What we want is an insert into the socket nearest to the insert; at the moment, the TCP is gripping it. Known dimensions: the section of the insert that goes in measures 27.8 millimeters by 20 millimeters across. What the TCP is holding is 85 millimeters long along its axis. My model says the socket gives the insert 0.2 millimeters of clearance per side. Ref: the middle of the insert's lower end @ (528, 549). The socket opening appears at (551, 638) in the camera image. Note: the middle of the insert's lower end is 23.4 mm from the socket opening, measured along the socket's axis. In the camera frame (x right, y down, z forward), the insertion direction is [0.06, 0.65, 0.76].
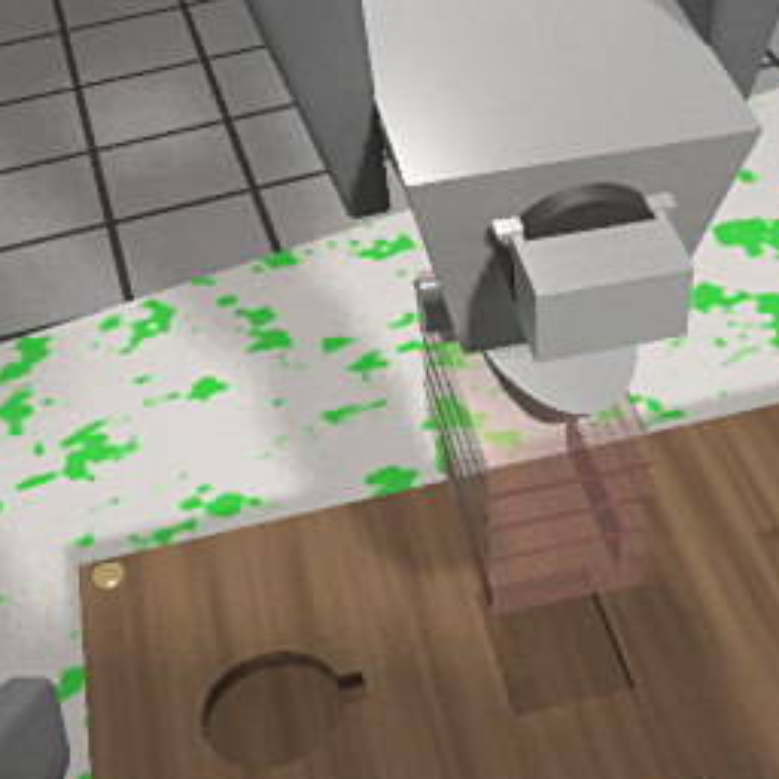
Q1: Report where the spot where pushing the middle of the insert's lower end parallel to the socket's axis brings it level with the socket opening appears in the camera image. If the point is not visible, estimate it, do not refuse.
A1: (537, 642)
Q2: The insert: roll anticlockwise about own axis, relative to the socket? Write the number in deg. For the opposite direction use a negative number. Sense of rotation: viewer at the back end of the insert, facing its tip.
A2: 0
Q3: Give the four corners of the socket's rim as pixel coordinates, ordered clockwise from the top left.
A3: (474, 592), (585, 565), (634, 686), (514, 717)
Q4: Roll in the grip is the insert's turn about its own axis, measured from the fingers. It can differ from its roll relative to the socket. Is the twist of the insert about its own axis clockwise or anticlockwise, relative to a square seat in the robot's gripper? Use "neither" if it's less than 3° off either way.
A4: neither
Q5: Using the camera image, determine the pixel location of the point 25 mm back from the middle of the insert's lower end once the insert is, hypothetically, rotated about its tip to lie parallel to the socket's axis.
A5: (516, 431)
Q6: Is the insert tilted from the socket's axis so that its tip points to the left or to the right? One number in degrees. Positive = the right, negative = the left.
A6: -3
